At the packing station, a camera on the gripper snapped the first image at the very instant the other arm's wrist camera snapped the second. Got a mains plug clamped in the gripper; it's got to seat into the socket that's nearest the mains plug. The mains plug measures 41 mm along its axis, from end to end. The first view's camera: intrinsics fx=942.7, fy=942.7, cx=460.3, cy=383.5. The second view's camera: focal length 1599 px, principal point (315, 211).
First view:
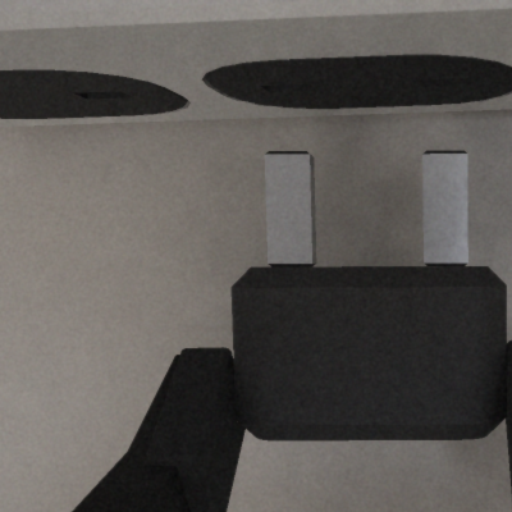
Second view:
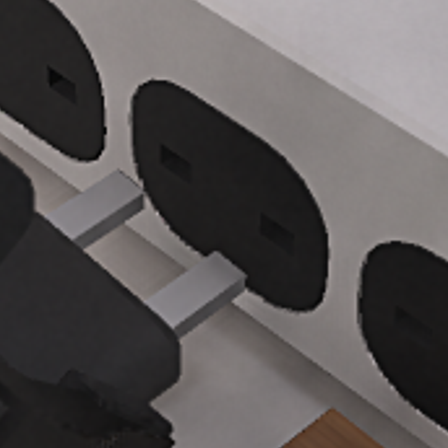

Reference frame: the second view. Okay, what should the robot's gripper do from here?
Twist the mains plug 5 degrees counterclockwise, as seen from its rear end. Then guide it straight in.
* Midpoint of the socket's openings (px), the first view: (366, 85)
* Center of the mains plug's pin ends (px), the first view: (367, 152)
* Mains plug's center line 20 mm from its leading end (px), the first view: (369, 294)
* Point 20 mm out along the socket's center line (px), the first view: (371, 230)
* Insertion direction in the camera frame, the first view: [-0.02, -0.99, -0.11]
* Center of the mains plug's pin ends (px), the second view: (182, 227)
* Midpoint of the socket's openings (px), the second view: (225, 198)
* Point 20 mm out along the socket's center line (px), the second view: (130, 264)
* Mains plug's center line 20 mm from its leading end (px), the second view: (81, 296)
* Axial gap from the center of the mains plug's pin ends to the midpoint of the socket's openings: 9.1 mm
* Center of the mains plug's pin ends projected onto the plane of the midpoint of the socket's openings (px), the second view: (224, 198)
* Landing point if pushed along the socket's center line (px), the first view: (365, 85)
